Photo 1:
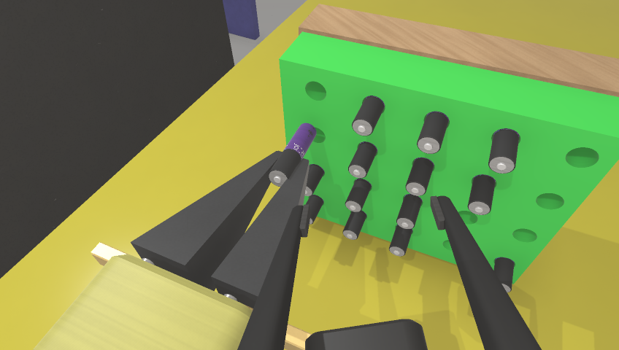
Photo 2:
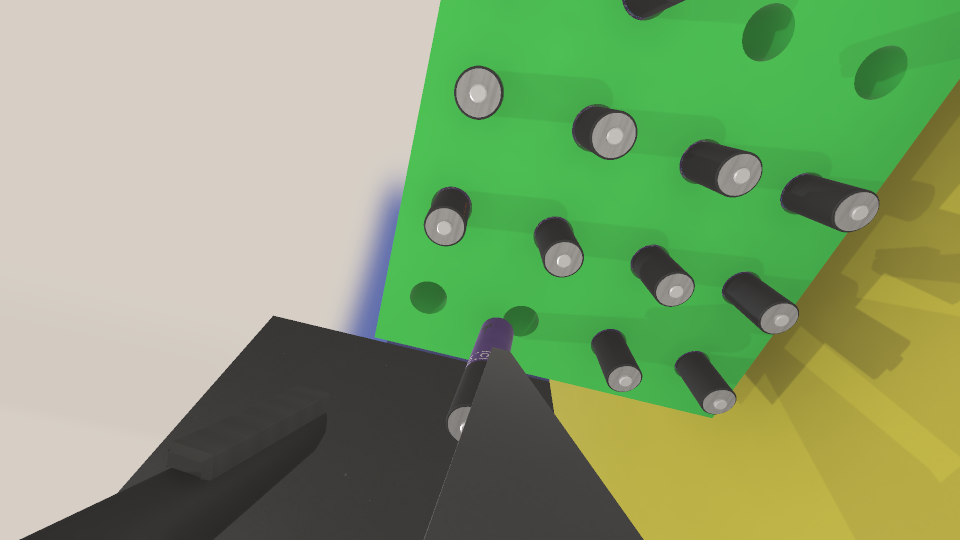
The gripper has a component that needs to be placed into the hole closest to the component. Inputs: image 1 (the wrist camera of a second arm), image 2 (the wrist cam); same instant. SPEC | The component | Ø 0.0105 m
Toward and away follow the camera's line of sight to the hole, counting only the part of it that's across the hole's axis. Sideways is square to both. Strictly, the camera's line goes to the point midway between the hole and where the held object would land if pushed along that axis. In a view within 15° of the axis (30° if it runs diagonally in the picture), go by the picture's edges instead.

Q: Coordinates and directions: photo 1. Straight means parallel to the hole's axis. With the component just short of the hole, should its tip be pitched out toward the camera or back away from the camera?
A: Out toward the camera
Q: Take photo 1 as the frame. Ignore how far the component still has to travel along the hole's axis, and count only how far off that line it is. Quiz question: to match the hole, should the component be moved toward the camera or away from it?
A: Away from it
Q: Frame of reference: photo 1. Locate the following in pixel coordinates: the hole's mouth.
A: (315, 135)
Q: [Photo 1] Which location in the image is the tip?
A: (307, 130)
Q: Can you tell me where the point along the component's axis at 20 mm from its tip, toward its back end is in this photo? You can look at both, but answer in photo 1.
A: (295, 150)
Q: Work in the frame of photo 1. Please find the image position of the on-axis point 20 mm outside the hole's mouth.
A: (301, 158)
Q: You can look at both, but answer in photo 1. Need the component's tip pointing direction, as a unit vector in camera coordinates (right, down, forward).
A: [0.32, -0.59, 0.74]
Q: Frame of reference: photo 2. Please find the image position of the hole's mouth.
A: (520, 321)
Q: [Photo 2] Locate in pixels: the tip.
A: (497, 332)
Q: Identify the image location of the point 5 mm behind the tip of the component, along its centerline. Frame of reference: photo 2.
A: (495, 339)
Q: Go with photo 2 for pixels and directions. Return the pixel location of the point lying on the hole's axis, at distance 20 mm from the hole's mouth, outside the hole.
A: (525, 360)
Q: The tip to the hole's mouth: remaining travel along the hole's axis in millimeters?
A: 6 mm
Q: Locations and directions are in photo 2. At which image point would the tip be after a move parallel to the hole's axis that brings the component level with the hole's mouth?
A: (497, 322)
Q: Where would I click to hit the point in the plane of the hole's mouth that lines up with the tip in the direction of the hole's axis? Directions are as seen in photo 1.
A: (311, 124)
